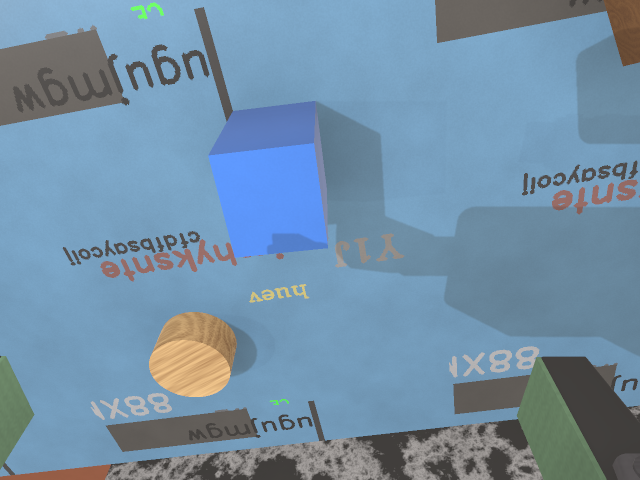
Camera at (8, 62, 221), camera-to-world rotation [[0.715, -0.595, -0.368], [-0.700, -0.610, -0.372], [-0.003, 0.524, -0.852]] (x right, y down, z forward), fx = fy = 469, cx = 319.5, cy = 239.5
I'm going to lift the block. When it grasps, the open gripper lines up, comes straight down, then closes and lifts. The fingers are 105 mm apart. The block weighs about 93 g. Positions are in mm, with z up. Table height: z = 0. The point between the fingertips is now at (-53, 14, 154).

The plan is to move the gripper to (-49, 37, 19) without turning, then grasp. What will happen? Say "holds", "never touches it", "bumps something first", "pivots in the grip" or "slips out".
holds

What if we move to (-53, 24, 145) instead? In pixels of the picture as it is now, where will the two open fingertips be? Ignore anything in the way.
(1, 329) and (484, 330)

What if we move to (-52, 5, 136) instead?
(97, 344) and (520, 345)
